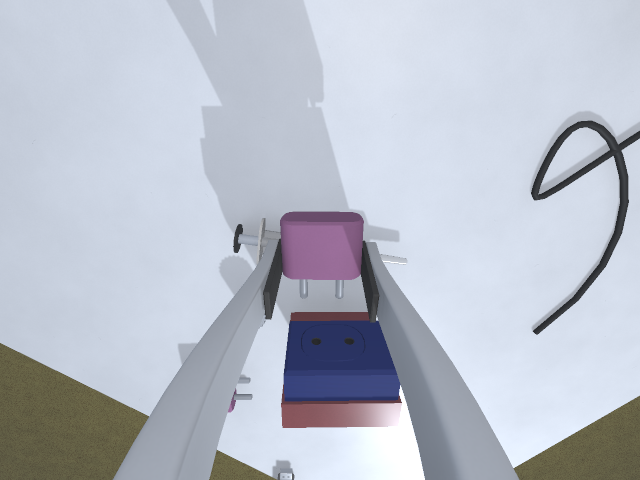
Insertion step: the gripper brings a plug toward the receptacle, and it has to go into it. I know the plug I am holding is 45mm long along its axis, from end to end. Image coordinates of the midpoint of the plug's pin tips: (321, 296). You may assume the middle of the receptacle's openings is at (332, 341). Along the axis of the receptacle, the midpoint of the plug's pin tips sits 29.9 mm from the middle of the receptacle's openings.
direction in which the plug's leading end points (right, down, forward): [0.00, 0.93, 0.37]
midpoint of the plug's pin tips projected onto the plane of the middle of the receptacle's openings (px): (320, 341)
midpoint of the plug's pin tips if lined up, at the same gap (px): (334, 297)
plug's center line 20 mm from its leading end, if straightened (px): (322, 263)
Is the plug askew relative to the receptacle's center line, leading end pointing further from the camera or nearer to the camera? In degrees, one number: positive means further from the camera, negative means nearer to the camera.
0
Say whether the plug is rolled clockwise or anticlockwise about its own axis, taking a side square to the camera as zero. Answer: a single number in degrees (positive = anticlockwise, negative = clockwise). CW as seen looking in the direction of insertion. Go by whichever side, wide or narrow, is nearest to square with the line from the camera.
0
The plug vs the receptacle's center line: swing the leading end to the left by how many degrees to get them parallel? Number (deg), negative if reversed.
1
